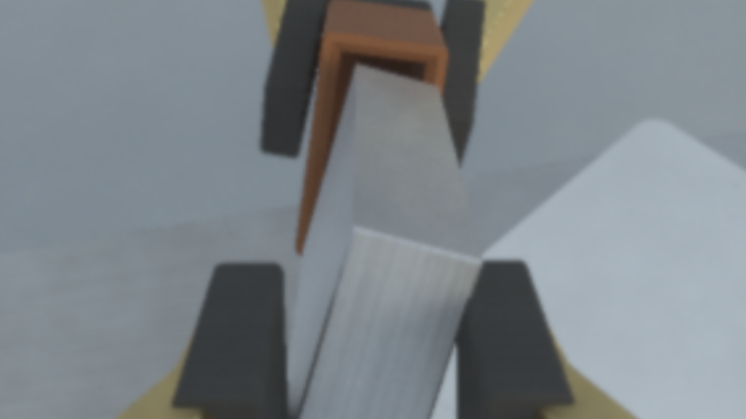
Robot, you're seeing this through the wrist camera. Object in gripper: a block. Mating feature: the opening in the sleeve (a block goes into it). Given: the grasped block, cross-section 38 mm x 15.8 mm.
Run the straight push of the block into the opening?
No. Turn the block 7.6 degrees anticlockwise, as seen from its back end. Then push it straight in.
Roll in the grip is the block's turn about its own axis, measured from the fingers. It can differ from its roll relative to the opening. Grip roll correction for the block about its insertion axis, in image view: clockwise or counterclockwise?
counterclockwise
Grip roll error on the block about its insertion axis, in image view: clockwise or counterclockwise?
clockwise
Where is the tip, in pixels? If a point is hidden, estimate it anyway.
(369, 168)
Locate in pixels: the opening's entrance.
(369, 154)
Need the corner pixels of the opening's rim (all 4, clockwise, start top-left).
(340, 52), (427, 64), (397, 252), (314, 241)
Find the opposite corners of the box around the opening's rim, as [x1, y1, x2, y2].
[314, 52, 427, 252]
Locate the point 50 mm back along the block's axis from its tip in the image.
(371, 266)
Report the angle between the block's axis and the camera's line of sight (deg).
17.2 degrees
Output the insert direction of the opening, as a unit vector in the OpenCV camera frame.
[0.03, -0.27, 0.96]
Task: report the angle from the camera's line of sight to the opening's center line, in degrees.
16.6 degrees
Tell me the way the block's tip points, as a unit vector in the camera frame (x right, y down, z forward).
[0.03, -0.27, 0.96]
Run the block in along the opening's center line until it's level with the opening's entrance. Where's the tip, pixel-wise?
(369, 154)
